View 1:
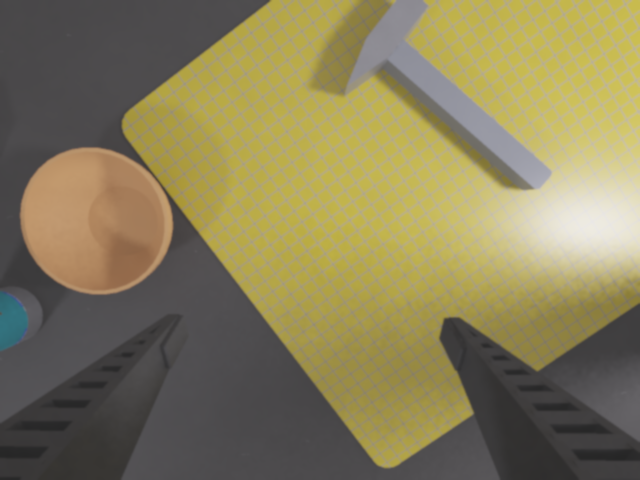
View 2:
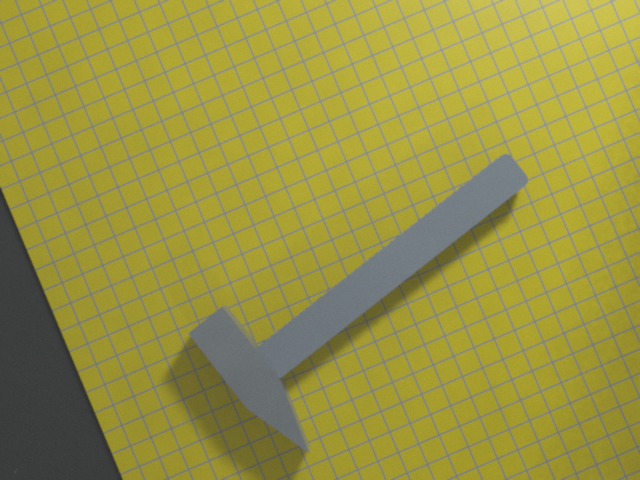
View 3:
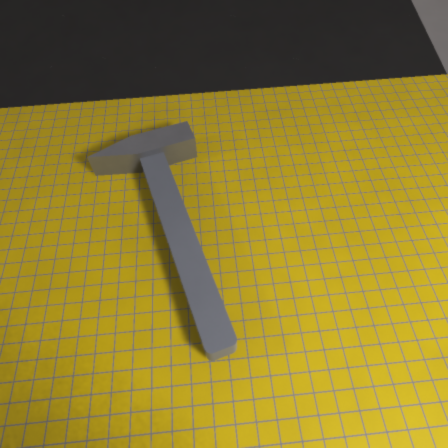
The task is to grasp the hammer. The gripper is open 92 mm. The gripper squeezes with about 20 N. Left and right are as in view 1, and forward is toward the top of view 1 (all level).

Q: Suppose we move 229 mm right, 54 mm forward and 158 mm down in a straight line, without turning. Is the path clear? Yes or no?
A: Yes
